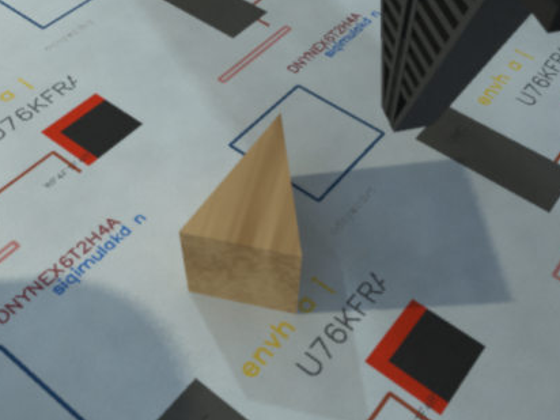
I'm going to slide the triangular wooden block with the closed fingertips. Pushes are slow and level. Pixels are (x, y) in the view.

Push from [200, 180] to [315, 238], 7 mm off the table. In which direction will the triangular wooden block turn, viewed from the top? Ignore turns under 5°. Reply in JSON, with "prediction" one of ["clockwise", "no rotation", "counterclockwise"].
{"prediction": "clockwise"}
